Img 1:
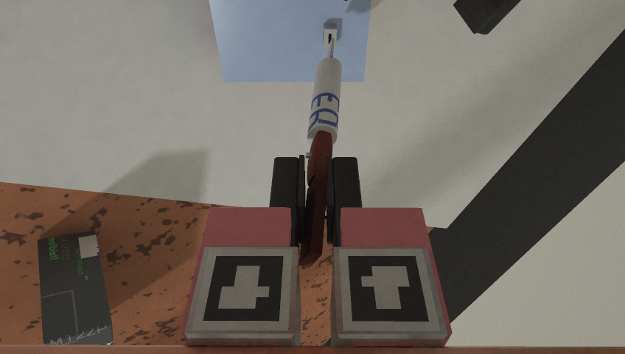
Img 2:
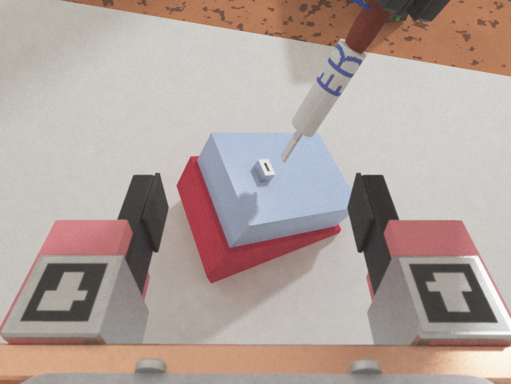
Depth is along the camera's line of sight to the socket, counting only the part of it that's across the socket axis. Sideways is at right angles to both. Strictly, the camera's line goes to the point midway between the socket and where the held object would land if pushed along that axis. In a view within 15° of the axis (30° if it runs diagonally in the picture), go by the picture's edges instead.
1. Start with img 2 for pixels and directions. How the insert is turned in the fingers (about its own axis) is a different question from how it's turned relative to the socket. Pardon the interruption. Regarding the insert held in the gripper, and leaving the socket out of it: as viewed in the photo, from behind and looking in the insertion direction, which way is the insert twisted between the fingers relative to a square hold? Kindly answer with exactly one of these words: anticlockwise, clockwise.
clockwise

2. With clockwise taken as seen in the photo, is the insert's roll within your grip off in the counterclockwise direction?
No

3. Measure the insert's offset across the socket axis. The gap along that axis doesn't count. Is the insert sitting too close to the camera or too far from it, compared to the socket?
Too close

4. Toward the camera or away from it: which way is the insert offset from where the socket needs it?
Toward

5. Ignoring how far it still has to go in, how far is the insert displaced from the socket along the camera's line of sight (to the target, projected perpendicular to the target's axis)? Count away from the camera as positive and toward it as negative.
-2.3 mm

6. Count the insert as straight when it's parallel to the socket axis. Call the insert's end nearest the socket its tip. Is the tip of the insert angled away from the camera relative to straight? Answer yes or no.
no

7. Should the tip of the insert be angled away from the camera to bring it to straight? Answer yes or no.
yes

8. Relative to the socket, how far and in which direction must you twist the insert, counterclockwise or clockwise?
Twist it 19° counterclockwise.

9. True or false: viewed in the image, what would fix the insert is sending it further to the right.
False

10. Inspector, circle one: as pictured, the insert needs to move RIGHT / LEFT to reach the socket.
Left

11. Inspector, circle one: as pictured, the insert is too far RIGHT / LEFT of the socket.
Right
